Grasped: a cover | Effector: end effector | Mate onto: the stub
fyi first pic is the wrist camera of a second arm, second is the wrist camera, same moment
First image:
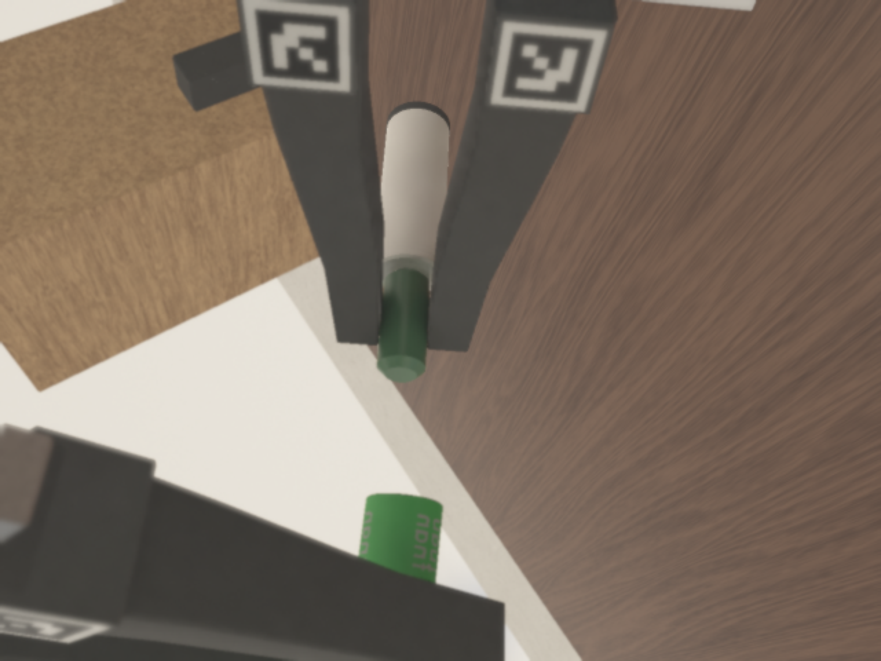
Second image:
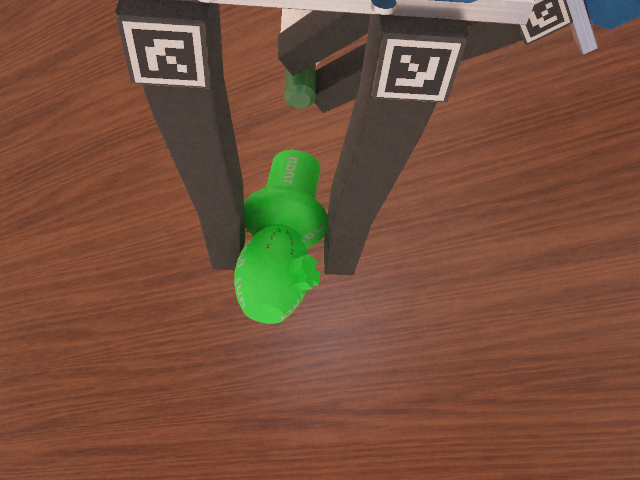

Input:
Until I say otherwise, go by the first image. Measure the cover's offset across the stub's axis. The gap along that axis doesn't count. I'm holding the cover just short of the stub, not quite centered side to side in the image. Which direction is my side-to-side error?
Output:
Rightward.
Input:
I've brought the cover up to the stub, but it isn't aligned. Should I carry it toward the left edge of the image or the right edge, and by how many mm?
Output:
The left edge, 2.9 mm
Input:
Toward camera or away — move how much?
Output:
2.4 mm toward the camera.
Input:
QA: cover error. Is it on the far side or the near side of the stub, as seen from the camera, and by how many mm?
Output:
Far side, 2.4 mm
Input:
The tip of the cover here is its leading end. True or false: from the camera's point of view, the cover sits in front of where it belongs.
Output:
False
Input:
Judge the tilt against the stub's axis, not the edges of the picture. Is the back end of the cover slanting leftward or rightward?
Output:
It slants leftward.
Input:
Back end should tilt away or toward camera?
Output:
toward
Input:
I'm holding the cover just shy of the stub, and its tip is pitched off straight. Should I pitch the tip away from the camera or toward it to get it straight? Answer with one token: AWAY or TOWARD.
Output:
AWAY
